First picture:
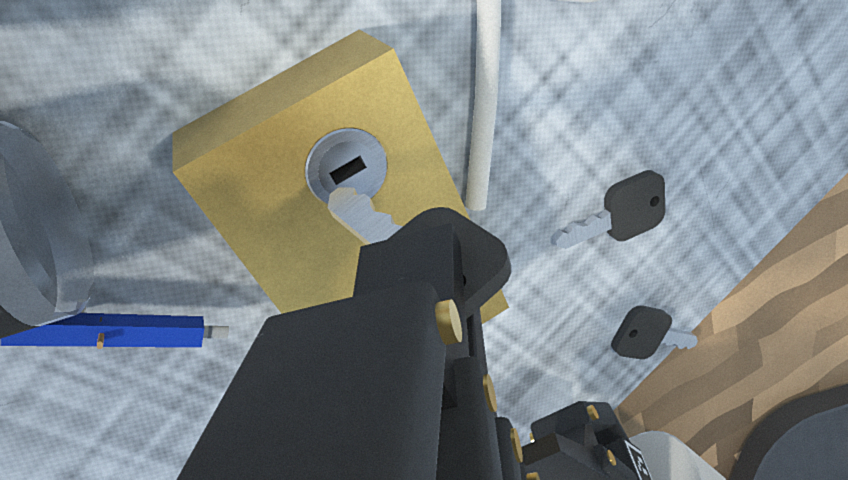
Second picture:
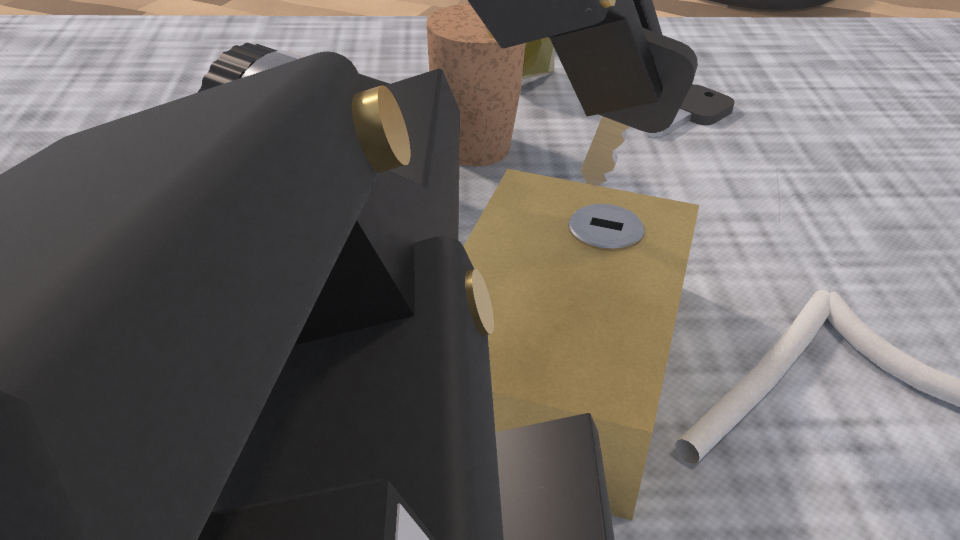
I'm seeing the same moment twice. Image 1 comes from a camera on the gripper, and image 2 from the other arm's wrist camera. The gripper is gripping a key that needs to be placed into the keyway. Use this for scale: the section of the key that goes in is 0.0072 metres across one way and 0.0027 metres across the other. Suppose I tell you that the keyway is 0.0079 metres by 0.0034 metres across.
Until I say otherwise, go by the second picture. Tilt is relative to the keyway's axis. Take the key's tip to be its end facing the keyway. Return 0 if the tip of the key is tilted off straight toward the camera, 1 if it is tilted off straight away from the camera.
1

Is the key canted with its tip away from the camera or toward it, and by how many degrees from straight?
Tip away from the camera, 12.8°

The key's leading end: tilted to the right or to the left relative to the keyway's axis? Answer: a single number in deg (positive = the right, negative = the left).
-11.6

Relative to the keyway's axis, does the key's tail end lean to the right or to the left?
right

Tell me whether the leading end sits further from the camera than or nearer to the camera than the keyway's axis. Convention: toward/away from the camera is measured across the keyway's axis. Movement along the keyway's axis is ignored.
further
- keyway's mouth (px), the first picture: (348, 170)
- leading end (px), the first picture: (336, 195)
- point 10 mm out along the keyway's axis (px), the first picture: (360, 186)
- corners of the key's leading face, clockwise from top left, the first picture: (329, 194), (338, 187), (343, 197), (335, 203)
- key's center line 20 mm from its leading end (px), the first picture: (393, 239)
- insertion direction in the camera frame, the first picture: [-0.35, -0.44, 0.83]
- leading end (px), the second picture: (592, 181)
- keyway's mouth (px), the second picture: (606, 224)
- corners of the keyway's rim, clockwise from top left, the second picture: (592, 217), (623, 223), (621, 231), (589, 224)
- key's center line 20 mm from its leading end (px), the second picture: (618, 119)
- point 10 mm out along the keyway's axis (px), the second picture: (611, 189)
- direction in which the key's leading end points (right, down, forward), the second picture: [-0.18, 0.59, 0.79]
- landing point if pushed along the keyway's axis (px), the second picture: (587, 217)
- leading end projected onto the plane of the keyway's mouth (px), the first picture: (325, 177)
